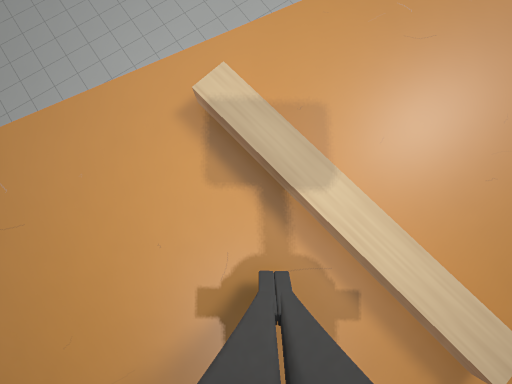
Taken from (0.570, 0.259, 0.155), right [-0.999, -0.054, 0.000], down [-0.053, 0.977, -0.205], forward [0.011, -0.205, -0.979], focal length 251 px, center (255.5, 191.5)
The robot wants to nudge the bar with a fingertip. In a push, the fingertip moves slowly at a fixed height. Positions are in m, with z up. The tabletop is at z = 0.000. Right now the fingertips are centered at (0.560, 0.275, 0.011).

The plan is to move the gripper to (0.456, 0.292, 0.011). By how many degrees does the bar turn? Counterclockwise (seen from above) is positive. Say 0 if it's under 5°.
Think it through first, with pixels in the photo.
The push goes from (273, 275) to (467, 319).
In the photo, it goes mostly right.
The center of mass is at (338, 206).
The push's line passes below the center of mass.
Pushing right, below the center of mass, turns it counterclockwise.
Answer: 9
